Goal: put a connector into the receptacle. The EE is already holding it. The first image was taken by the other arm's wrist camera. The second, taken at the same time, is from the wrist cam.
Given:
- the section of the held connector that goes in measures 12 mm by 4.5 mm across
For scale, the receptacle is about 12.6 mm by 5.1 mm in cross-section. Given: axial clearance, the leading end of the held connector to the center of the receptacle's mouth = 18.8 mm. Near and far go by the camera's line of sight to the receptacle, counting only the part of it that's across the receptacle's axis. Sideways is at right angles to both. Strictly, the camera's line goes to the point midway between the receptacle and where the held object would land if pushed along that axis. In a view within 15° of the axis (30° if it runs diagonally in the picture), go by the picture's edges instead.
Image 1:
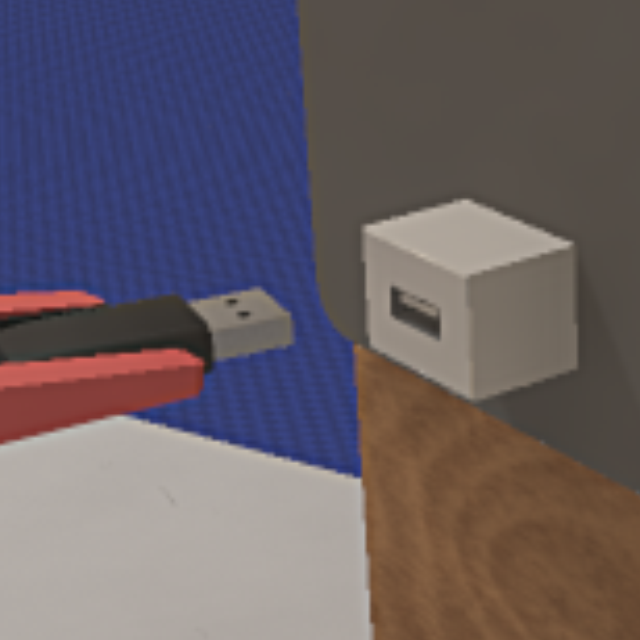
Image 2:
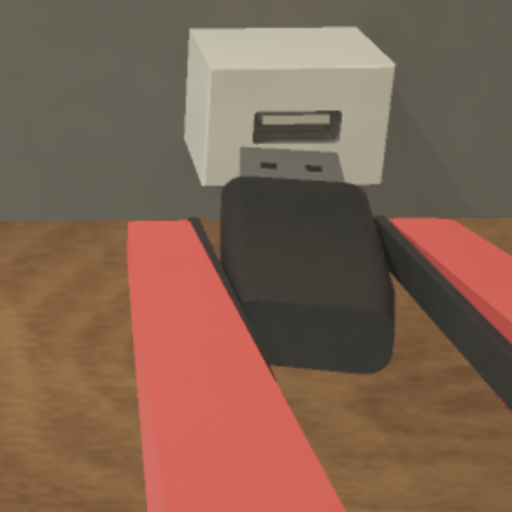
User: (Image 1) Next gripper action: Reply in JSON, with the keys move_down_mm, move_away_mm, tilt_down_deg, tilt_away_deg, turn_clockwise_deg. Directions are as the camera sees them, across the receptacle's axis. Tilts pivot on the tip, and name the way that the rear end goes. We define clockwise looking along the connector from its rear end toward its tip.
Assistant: {"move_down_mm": 4.9, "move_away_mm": -4.4, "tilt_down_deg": 4, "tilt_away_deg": -9, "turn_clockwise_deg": 0}
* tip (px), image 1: (277, 315)
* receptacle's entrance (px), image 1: (415, 313)
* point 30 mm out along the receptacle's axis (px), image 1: (230, 367)
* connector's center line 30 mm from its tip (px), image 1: (67, 358)
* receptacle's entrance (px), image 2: (297, 127)
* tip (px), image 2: (287, 164)
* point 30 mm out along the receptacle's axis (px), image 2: (360, 224)
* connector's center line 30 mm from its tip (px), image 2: (303, 287)
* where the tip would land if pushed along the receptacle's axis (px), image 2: (255, 110)
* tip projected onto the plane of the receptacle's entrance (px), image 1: (390, 283)

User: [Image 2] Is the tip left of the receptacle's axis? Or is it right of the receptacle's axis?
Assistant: left

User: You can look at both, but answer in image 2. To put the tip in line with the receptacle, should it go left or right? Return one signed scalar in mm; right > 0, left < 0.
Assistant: 3.7

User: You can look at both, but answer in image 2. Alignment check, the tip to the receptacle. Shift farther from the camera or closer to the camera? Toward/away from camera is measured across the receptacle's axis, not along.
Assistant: farther
